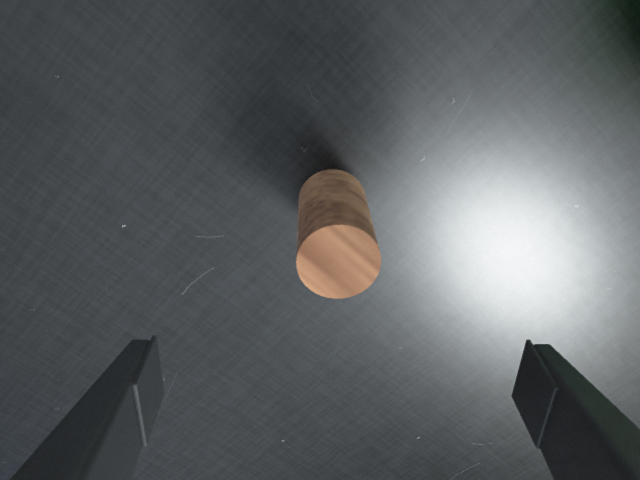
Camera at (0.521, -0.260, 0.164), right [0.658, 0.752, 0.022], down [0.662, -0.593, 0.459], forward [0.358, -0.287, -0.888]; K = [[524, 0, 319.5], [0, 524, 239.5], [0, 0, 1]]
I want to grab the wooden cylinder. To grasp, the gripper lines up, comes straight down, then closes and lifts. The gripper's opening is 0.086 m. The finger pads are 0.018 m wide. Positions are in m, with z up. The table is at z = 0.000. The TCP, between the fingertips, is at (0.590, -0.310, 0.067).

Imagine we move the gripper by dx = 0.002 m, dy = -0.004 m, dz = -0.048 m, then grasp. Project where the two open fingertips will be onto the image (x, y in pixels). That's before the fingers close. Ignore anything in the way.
(194, 273) and (458, 277)

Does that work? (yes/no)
no

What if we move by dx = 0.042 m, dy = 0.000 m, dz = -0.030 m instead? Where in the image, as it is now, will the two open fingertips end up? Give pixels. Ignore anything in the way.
(286, 379) and (554, 381)

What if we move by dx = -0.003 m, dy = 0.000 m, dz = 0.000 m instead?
(152, 358) and (512, 362)
